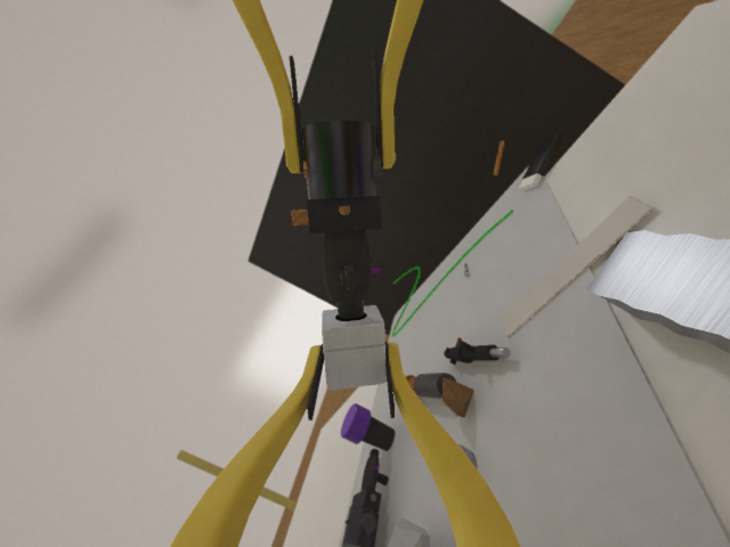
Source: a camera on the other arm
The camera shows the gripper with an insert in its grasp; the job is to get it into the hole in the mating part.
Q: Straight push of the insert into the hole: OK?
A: Yes. It's lined up and straight, so guide it straight in.
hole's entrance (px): (351, 316)
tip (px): (351, 315)
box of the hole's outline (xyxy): [336, 311, 365, 320]
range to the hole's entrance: 11.4 cm
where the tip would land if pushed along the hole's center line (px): (351, 315)
